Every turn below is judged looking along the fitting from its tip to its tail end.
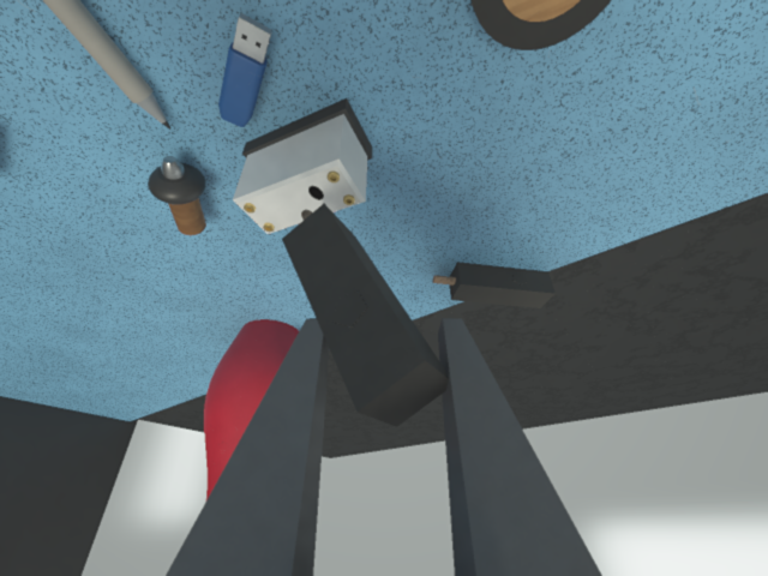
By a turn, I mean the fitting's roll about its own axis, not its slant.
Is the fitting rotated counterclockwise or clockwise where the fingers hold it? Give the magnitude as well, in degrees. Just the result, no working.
30.9° clockwise
